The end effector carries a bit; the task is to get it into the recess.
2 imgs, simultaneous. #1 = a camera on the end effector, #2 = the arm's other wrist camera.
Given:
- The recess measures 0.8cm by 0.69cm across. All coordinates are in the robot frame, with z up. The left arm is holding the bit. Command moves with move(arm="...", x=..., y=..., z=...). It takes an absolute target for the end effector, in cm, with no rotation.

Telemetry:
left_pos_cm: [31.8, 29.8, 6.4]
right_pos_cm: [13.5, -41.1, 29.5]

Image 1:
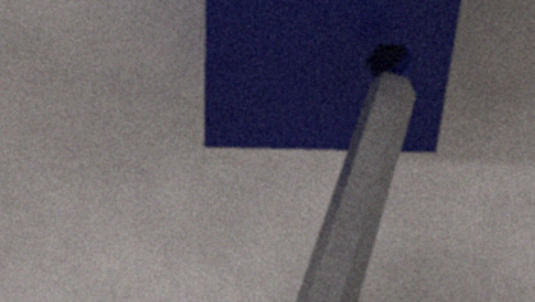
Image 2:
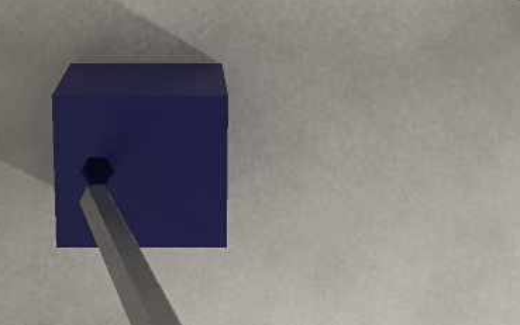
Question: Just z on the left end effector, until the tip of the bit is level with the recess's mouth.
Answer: move(arm="left", x=31.8, y=29.8, z=5.5)
